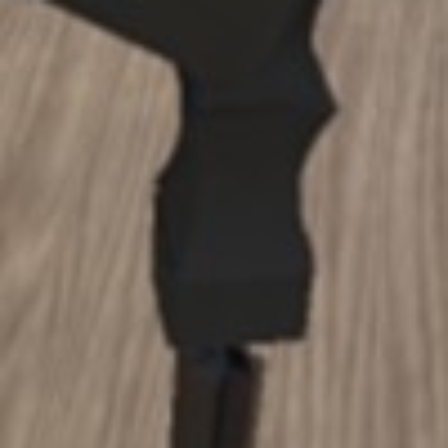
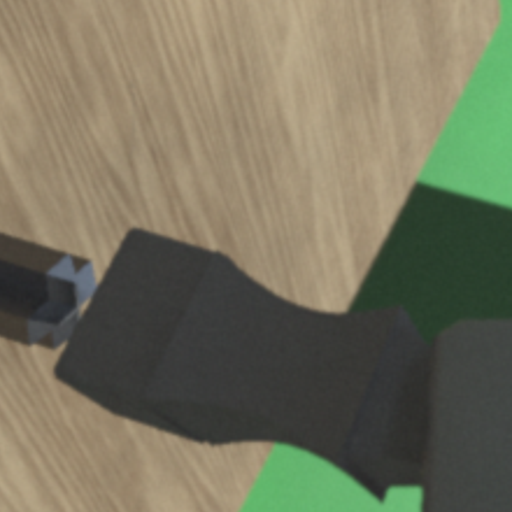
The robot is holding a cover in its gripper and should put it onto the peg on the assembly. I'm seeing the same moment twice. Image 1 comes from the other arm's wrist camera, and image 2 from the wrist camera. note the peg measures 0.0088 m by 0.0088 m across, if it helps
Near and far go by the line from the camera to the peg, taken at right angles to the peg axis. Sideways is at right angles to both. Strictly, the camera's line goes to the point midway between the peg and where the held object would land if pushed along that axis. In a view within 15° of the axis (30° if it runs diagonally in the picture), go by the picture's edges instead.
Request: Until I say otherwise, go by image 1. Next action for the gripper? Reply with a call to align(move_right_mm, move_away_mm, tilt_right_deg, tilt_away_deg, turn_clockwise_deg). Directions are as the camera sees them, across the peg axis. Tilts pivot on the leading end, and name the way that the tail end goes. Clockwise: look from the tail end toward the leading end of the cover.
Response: align(0.1, -0.1, 1, -1, 33)
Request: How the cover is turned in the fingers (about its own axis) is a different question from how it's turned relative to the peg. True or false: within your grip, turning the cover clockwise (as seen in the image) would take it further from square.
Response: False
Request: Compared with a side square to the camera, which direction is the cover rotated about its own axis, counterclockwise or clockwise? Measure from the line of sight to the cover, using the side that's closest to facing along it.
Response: Counterclockwise
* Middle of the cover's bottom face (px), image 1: (225, 304)
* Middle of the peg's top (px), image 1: (222, 340)
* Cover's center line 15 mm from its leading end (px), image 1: (237, 172)
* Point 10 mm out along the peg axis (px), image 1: (230, 258)
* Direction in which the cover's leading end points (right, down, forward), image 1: [0.01, 0.72, 0.70]
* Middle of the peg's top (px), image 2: (78, 307)
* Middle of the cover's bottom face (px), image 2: (121, 321)
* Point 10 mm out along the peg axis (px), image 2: (179, 339)
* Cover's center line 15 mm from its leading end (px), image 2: (274, 370)
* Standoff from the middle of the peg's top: 4.4 mm
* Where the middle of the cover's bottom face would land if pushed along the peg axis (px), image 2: (78, 307)
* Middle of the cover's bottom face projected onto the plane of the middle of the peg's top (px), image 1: (222, 339)
